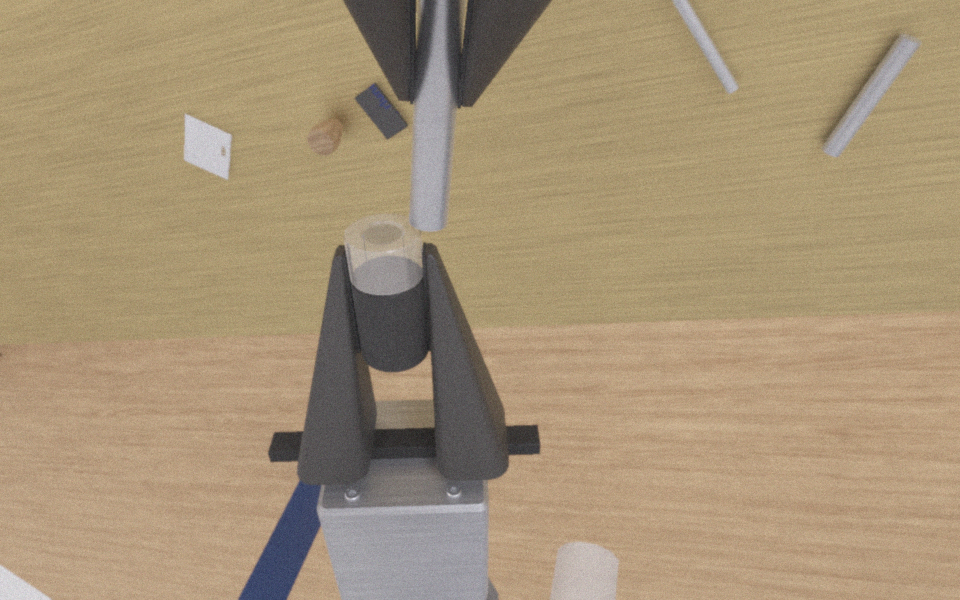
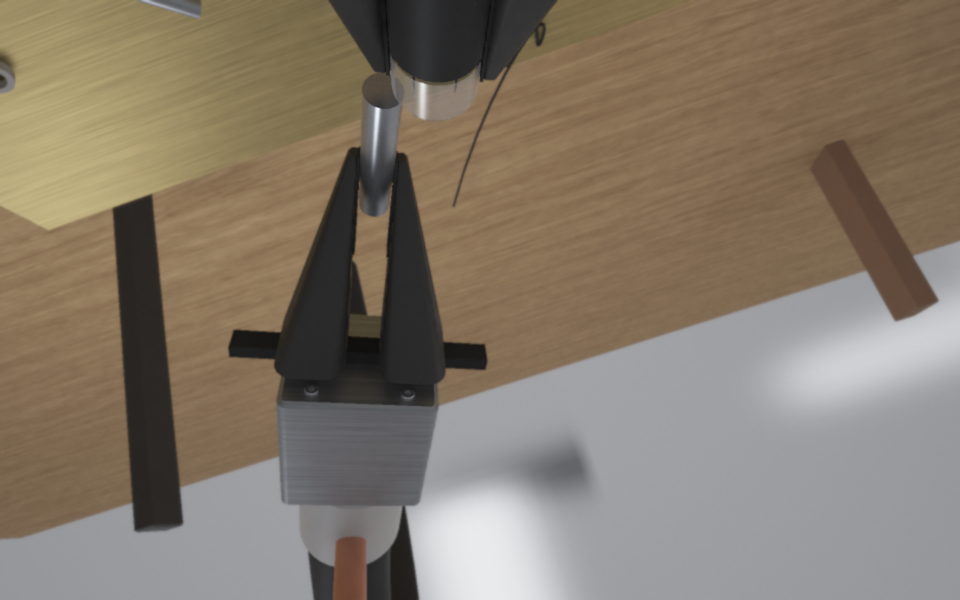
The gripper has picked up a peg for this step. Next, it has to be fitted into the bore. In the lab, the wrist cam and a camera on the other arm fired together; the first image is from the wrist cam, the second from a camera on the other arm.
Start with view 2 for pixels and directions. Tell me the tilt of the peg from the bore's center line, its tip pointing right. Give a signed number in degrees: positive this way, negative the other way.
6

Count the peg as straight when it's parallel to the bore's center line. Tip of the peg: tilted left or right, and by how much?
Right by 6°

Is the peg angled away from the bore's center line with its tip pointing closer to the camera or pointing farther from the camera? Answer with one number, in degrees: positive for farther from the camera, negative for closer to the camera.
-1

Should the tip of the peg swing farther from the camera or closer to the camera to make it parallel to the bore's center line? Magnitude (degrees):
farther, 1 degree
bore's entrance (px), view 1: [382, 231]
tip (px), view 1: [428, 221]
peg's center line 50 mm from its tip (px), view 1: [440, 22]
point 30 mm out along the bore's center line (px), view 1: [370, 124]
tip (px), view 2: [383, 90]
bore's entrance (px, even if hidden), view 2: [434, 84]
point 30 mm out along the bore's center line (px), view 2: [432, 150]
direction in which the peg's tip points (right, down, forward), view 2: [0.20, -0.29, -0.94]
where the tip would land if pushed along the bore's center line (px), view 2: [382, 82]
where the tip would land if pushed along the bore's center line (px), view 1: [428, 231]
